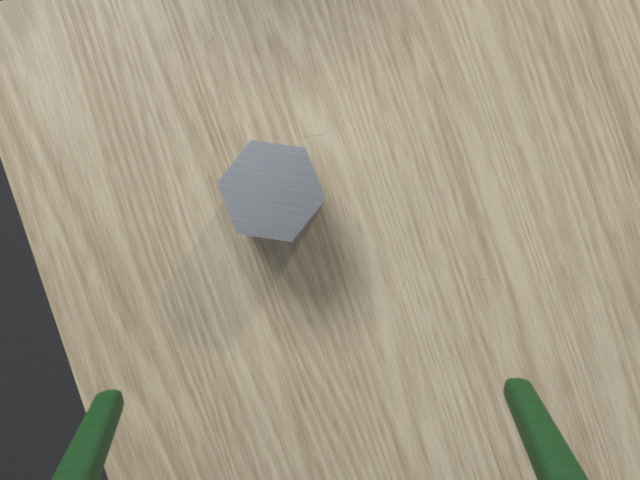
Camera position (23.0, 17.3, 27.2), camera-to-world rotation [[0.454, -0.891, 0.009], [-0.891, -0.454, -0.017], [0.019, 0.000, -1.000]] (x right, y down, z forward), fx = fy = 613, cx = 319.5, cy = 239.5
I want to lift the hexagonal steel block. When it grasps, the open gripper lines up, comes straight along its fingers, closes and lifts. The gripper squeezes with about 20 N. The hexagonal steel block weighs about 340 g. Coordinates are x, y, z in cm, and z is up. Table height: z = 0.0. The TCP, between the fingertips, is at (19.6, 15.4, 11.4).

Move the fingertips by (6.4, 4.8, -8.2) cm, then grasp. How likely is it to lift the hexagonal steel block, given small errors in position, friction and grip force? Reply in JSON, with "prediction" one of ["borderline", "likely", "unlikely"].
{"prediction": "unlikely"}

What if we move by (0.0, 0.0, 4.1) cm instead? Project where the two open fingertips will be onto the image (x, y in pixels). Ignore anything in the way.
(56, 454) and (572, 438)

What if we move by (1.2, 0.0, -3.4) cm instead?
(175, 335) and (488, 326)

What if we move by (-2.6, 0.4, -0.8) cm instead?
(72, 469) and (436, 458)
